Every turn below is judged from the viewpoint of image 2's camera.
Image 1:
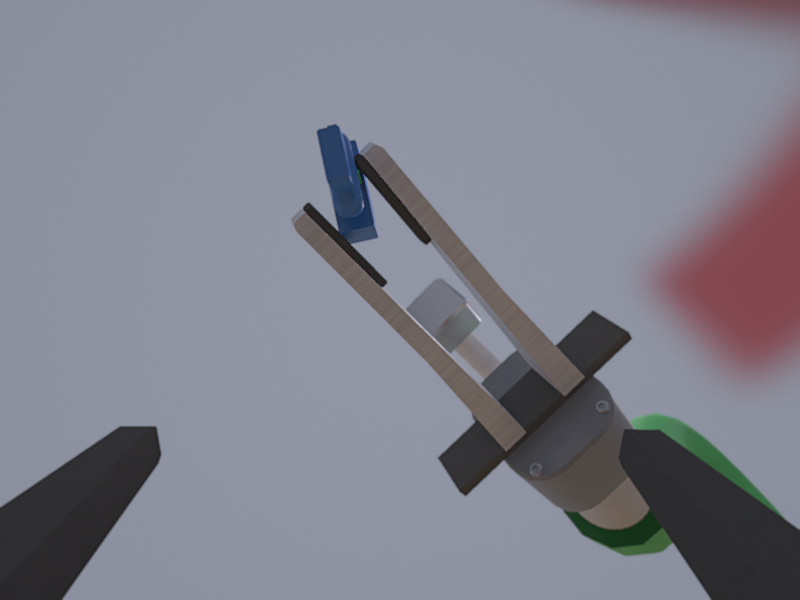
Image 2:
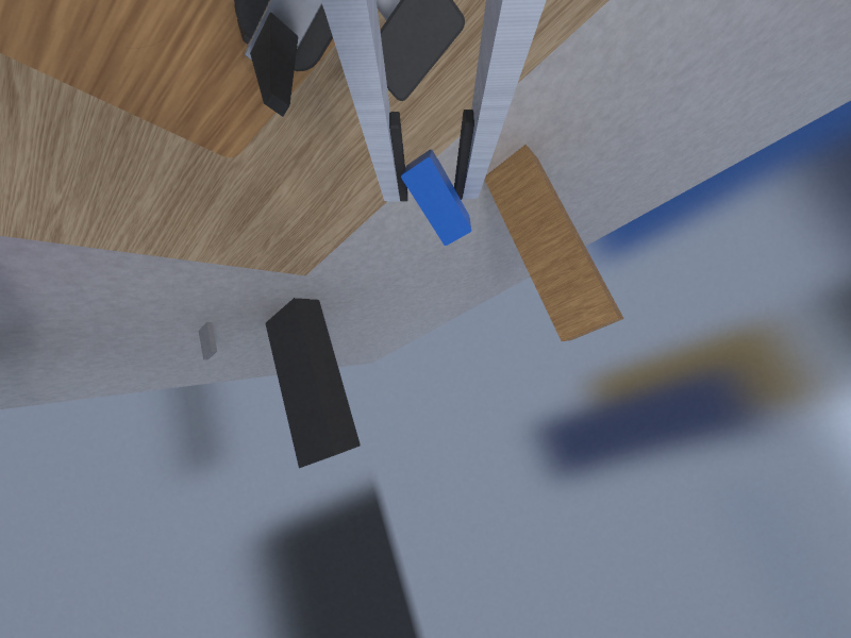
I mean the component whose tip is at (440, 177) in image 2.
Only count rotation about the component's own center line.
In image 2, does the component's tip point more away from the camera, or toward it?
away
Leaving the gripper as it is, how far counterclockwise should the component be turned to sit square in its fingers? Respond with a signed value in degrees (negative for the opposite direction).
-31.0
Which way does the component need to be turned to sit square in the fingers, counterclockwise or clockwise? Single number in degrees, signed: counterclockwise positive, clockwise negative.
-31.0
